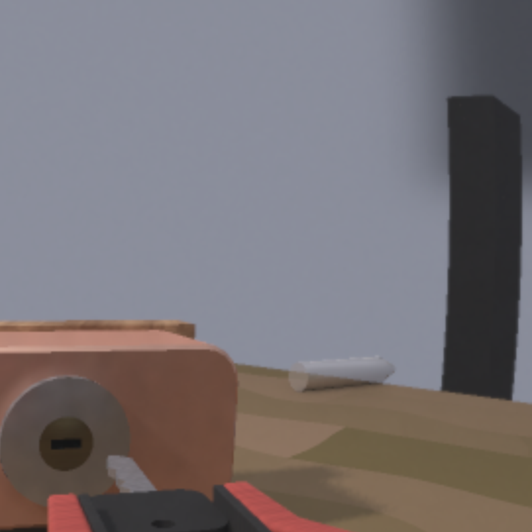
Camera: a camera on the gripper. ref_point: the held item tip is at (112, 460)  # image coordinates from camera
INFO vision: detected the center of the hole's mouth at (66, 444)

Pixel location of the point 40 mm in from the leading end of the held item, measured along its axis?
(155, 522)
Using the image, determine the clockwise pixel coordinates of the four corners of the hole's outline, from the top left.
(50, 439), (81, 438), (81, 448), (50, 449)
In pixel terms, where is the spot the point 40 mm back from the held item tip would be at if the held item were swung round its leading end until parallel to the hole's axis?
(183, 519)
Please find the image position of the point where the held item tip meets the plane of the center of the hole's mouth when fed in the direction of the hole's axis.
(91, 442)
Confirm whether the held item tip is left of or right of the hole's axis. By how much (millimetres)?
right, 6.2 mm
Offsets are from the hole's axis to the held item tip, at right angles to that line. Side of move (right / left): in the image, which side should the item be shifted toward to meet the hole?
Left
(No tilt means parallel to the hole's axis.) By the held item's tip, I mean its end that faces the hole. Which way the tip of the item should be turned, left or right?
It should be turned to the left.
